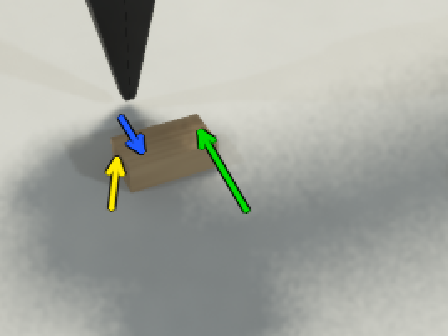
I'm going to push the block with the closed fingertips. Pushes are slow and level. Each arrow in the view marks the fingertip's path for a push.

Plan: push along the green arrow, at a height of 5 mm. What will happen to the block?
It slides, and turns counterclockwise by about 45° (seen from above).
